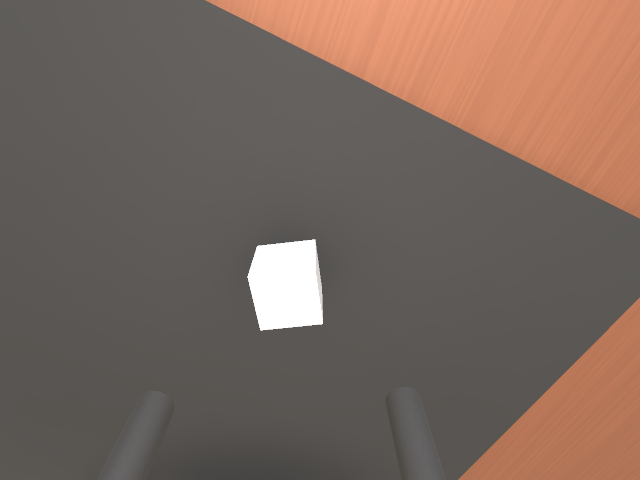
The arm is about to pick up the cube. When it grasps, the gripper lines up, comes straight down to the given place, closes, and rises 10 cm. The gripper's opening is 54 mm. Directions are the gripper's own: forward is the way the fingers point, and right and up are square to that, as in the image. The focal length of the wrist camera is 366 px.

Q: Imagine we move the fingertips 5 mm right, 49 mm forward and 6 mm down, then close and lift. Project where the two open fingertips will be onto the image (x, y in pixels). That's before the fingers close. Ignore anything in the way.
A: [233, 307] and [373, 305]

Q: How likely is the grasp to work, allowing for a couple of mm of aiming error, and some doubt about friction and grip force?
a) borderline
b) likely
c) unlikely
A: a
